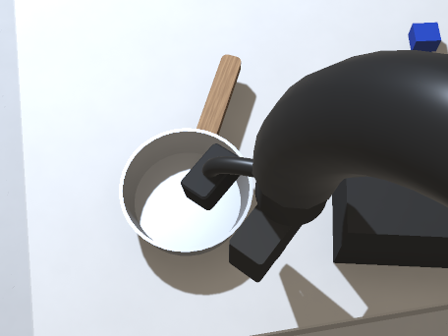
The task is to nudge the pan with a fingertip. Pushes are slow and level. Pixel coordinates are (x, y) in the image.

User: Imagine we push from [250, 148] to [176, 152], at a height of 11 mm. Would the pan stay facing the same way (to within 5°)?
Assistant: No
